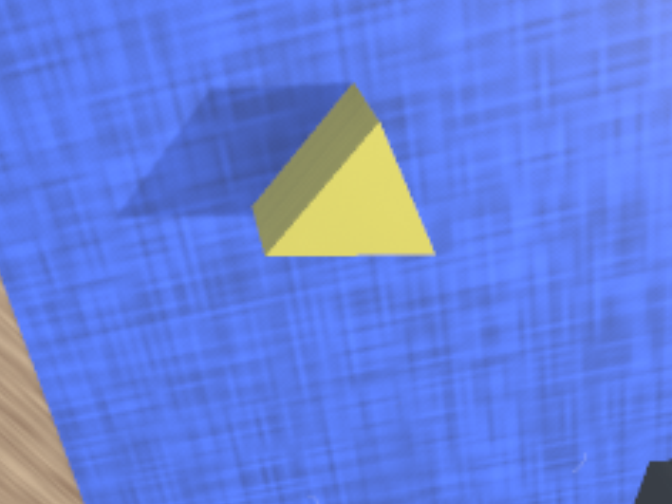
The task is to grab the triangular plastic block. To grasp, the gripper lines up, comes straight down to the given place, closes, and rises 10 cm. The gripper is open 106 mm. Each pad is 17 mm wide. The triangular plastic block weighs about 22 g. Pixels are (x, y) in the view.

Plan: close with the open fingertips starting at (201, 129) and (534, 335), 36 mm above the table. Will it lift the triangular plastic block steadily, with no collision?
No.
